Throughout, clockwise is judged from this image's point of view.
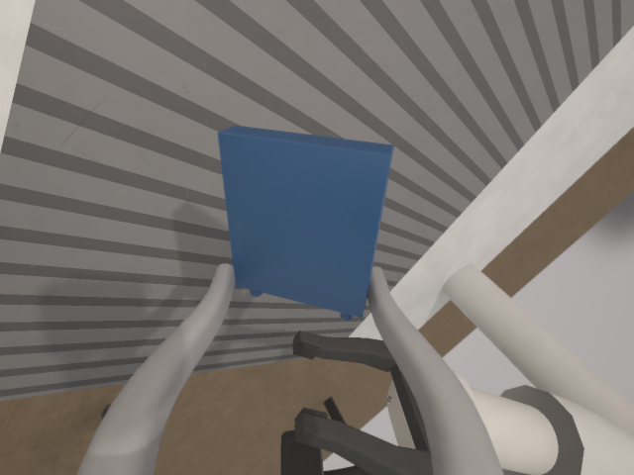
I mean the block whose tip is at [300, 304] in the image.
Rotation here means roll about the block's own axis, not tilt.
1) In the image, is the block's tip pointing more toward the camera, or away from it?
Away

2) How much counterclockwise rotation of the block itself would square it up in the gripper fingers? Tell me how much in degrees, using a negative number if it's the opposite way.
+19
